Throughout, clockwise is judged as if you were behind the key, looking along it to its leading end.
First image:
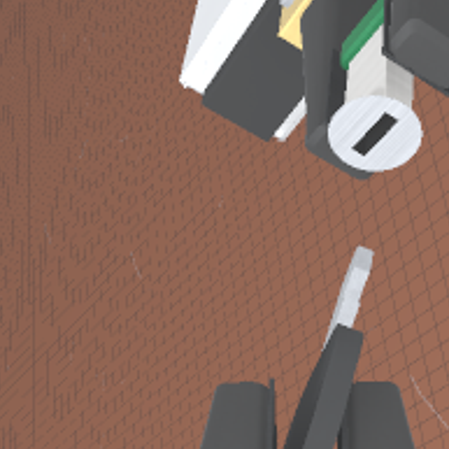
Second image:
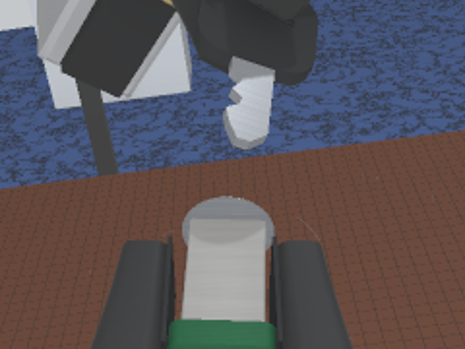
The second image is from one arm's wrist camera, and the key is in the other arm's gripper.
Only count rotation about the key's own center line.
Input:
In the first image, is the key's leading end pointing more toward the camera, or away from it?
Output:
away
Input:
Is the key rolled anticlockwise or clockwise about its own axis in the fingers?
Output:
clockwise
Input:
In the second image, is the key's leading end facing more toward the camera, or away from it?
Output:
toward
